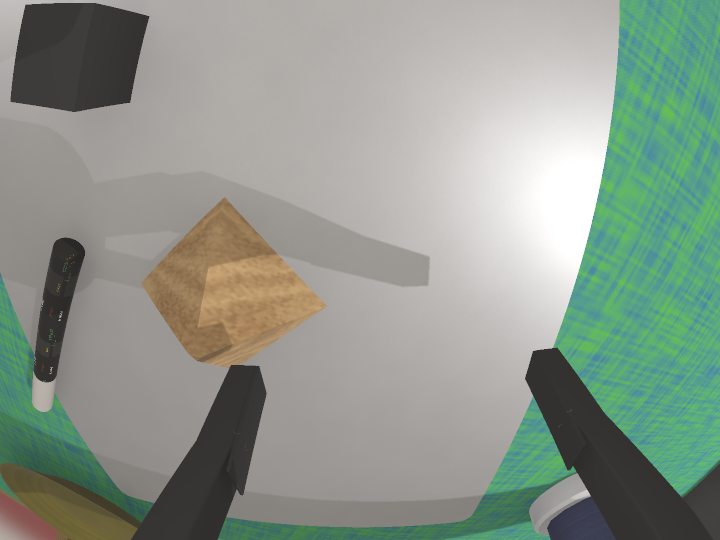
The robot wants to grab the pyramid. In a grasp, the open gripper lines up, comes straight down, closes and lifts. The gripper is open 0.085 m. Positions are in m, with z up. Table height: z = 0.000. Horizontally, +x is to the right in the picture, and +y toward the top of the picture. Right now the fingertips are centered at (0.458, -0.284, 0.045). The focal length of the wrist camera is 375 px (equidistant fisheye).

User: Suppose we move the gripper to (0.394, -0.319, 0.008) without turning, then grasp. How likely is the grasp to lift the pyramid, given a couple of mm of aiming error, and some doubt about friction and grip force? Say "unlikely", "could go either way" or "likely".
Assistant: unlikely

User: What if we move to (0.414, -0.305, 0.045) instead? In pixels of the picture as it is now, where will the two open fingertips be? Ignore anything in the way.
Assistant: (163, 412) and (393, 417)

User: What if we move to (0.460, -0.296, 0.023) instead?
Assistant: (286, 363) and (507, 351)

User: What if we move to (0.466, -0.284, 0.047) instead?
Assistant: (287, 386) and (553, 368)

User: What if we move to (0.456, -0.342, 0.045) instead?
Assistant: (284, 476) and (486, 465)

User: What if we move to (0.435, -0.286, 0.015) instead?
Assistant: (222, 329) and (443, 321)
